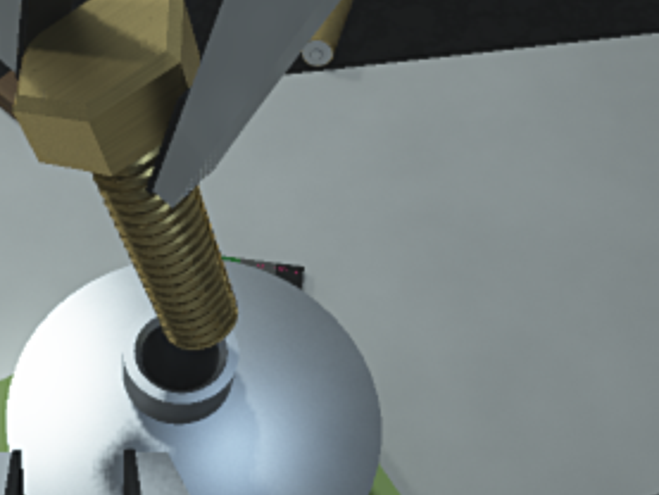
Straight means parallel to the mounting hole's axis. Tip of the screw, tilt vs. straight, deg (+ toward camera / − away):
6°
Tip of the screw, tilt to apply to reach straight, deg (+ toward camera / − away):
-6°
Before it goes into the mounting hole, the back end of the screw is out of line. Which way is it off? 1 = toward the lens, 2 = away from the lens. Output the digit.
2
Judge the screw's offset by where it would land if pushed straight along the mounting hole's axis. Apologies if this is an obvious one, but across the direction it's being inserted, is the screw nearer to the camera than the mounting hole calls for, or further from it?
further
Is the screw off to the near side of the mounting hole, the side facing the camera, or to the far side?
far
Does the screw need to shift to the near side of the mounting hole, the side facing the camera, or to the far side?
near
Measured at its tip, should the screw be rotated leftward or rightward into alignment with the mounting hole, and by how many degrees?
Leftward, 20°
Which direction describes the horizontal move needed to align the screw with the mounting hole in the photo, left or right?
Left
